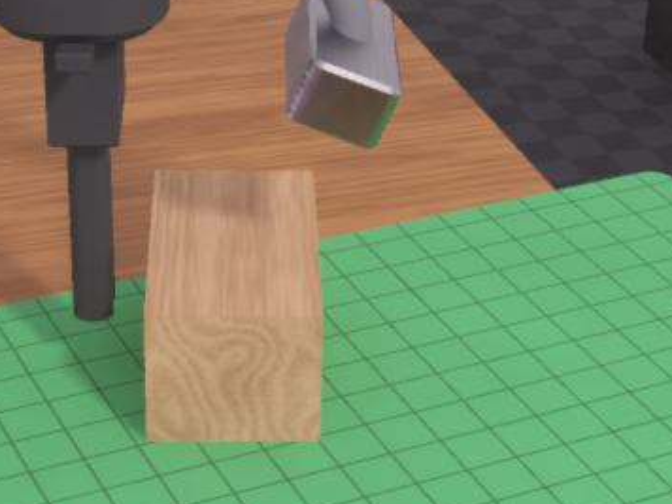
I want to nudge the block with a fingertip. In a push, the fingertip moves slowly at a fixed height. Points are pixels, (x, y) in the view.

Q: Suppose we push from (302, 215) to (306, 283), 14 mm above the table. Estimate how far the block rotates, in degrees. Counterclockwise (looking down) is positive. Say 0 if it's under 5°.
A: -14
